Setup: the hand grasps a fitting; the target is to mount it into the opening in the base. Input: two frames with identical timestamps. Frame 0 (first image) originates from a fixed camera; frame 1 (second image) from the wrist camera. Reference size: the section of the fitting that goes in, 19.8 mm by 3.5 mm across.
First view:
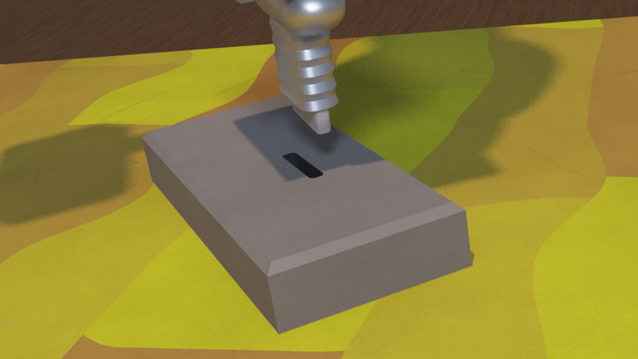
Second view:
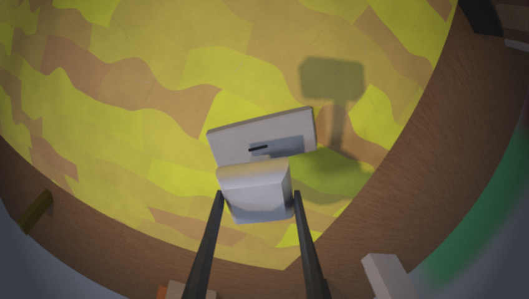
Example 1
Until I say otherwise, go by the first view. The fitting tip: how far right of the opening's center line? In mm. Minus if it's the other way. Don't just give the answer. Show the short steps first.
Tip at (311, 119), opening at (302, 165)
Gap along the axis ≈ 10.6 mm
Pushed straight in, it lands at (318, 160)
Its miss has a component of 16.6 px right
Scale that way ≈ 4.08 px/mm
Offset = 16.6 / 4.08 = 4.1 mm
Answer: 4.1
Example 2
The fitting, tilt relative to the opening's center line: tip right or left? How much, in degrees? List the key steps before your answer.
Tip at (311, 119)
20 mm back along its center line: (301, 41)
If it were straight, that would be at (298, 40)
The difference has a component of 2.7 px right
At about 4.28 px/mm, that's 2.7 / 4.28 = 0.6 mm
Its tail end leans asin(0.6 / 20) = 2° that way, so its tip points left
Answer: 2° left
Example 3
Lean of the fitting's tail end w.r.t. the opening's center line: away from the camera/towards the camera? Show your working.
Tip at (311, 119)
20 mm back along its center line: (301, 41)
If it were straight, that would be at (298, 40)
The difference has a component of 1.7 px towards the camera
At about 1.09 px/mm, that's 1.7 / 1.09 = 1.6 mm
Its tail end leans asin(1.6 / 20) = 5° that way, so its tip points away from the camera
Answer: towards
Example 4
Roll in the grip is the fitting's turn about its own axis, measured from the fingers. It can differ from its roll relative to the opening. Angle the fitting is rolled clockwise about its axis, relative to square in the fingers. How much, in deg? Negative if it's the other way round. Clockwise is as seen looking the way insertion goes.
-10
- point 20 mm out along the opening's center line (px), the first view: (288, 87)
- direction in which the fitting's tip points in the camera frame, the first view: [0.12, 0.89, 0.45]
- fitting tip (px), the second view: (259, 157)
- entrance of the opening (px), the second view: (258, 148)
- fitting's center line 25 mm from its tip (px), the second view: (259, 172)
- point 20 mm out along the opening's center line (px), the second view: (259, 158)
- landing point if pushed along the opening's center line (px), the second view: (259, 151)
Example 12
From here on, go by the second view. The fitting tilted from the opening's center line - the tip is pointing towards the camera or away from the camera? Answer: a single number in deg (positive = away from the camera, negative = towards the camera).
-1
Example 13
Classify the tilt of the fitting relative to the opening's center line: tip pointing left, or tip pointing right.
right
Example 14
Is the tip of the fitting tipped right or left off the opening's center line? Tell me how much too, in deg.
5° right
